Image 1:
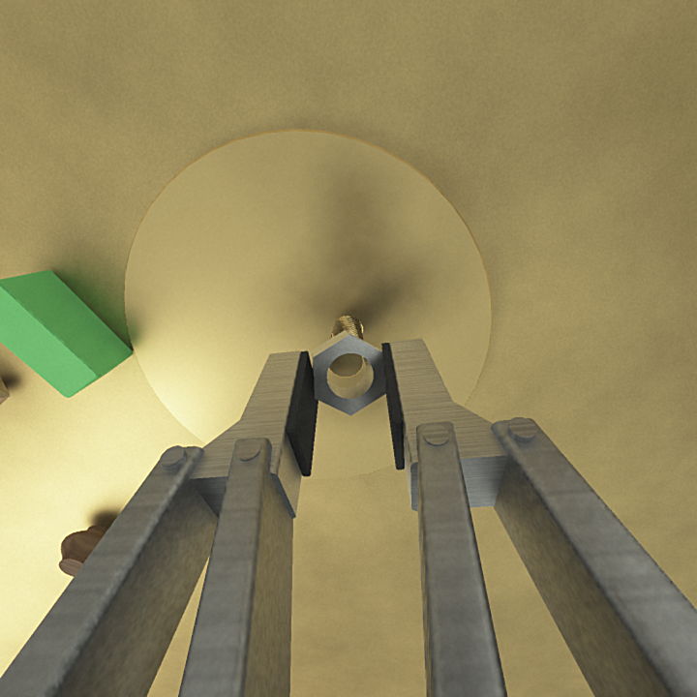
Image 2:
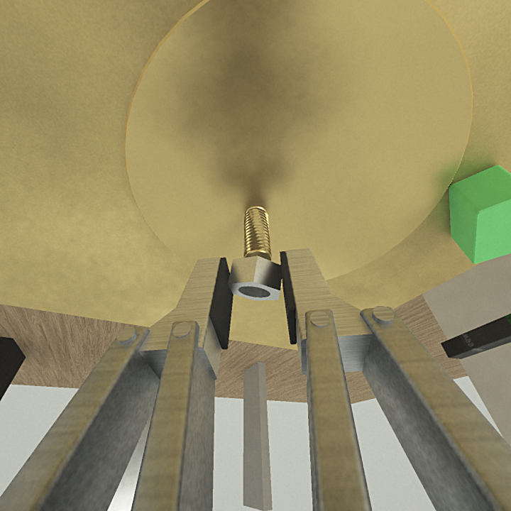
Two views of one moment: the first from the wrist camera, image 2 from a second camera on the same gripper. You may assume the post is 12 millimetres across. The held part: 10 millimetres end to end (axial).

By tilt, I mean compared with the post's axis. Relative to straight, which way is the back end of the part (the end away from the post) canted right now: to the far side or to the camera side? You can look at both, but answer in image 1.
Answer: Camera side
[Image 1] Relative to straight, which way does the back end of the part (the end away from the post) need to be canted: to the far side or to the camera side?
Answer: Far side
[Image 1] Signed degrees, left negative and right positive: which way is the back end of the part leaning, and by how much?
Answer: +9°
